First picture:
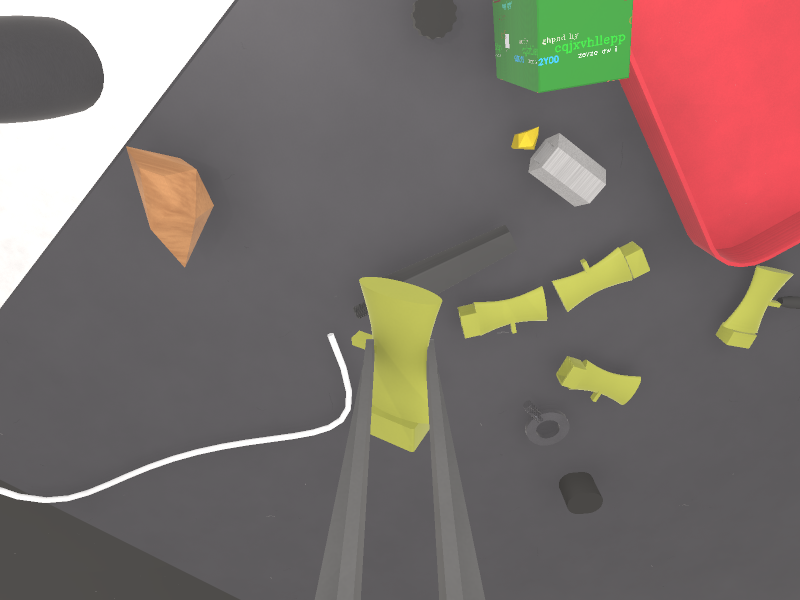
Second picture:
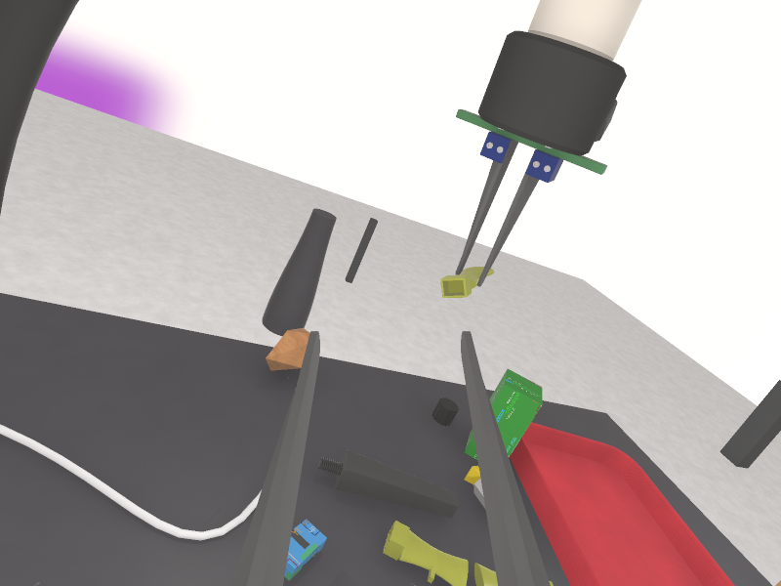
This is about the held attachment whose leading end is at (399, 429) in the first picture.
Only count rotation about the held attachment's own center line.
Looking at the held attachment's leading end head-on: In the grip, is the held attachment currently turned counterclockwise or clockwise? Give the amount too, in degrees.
29 degrees counterclockwise
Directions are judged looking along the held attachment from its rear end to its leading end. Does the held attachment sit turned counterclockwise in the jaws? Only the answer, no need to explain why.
No
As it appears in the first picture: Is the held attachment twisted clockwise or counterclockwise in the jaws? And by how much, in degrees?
29 degrees clockwise
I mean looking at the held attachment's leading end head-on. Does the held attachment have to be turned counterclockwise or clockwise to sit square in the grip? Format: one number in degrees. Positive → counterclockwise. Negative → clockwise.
-29
